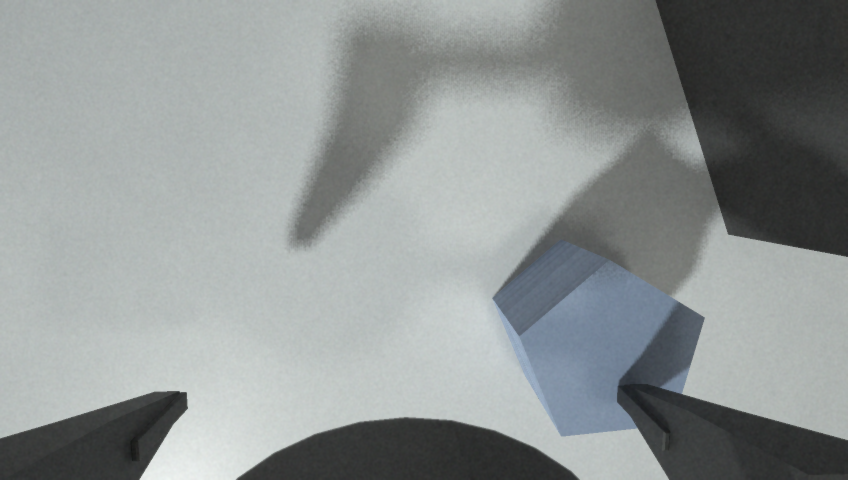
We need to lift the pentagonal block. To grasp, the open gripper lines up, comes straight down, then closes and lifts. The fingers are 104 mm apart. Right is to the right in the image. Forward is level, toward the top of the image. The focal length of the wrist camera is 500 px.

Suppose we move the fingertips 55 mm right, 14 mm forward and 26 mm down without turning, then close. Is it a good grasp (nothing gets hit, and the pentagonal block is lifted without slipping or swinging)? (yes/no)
yes

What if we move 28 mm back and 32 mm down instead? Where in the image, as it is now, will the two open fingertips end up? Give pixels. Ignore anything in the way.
(237, 441) and (570, 435)

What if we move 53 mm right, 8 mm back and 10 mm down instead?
(410, 409) and (793, 402)

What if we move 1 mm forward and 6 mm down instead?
(197, 385) and (607, 379)
